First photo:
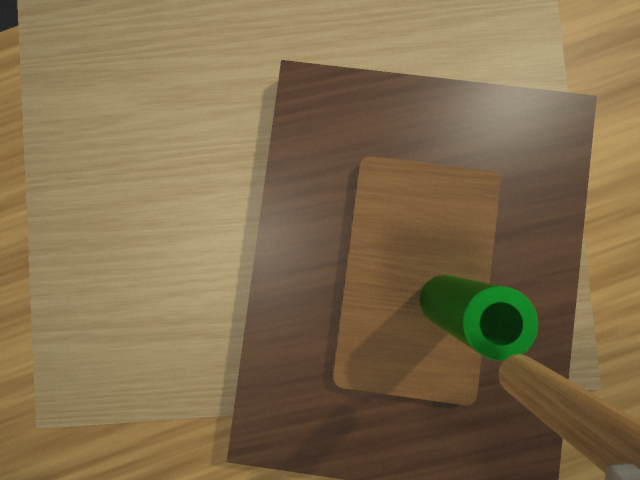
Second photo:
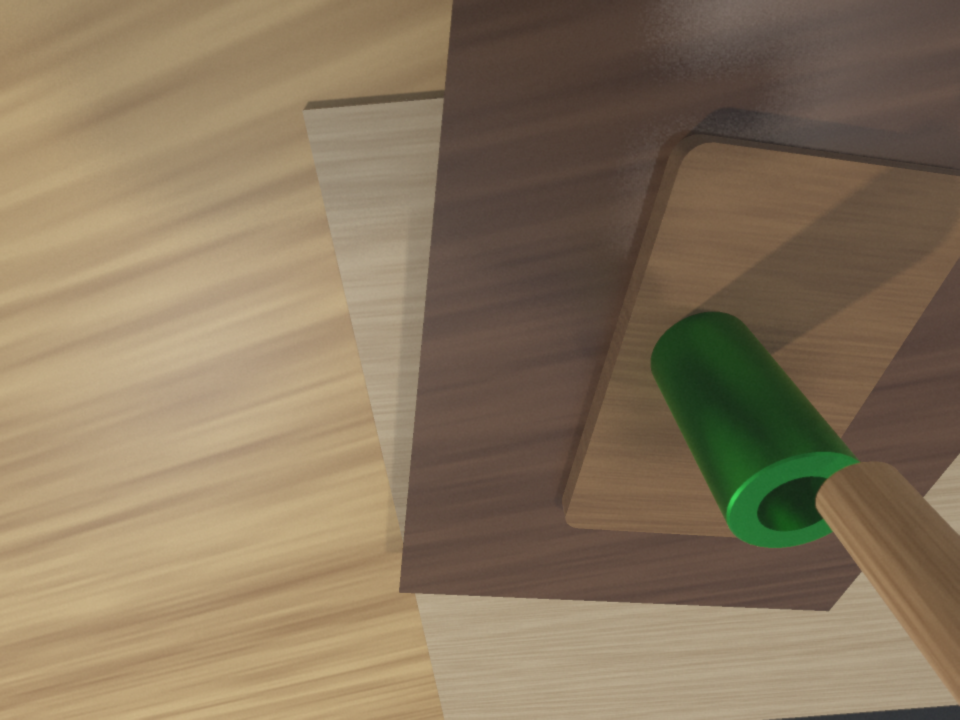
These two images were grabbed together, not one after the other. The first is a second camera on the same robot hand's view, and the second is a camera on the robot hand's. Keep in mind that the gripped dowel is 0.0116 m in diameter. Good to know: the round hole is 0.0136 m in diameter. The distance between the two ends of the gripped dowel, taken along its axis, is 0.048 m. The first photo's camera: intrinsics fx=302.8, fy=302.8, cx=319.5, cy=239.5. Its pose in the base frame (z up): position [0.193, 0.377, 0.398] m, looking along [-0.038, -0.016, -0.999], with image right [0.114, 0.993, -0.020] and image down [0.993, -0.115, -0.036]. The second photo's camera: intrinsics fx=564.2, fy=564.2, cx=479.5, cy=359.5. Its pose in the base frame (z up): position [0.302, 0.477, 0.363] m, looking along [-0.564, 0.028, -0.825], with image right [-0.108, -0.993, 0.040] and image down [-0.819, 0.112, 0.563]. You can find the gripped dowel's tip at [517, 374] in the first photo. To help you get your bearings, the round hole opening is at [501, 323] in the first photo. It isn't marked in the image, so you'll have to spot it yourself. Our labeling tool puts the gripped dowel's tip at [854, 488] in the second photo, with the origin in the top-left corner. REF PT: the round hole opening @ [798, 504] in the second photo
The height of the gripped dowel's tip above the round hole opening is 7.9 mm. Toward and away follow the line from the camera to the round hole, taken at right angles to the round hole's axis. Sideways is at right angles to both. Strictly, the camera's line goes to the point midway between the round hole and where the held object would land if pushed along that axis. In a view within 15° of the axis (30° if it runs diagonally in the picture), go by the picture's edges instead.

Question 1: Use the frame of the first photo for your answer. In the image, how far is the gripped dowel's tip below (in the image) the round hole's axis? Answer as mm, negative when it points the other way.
11
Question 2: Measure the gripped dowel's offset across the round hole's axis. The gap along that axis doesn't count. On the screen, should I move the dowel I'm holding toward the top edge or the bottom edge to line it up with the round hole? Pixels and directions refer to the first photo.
top
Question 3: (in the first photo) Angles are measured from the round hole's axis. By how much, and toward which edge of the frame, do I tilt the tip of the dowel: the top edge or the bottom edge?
2° toward the bottom edge
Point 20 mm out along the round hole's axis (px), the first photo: [547, 343]
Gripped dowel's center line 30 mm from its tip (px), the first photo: [617, 443]
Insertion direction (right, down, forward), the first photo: [0.02, 0.04, 1.00]
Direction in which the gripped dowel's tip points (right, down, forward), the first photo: [0.03, 0.01, 1.00]
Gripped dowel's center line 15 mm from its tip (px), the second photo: [929, 578]
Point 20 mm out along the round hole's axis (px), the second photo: [871, 616]
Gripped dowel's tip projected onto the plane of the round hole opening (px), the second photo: [824, 450]
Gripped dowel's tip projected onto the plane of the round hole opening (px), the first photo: [501, 363]
